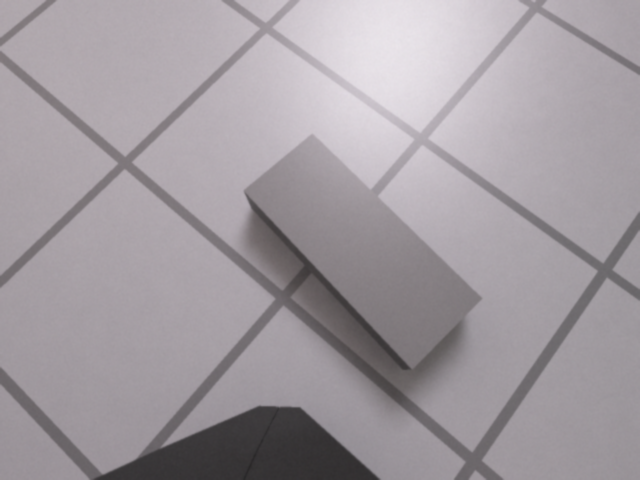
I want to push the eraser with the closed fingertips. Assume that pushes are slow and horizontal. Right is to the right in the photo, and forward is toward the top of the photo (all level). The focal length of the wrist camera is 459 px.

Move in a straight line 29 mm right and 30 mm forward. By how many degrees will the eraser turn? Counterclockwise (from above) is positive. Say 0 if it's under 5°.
27
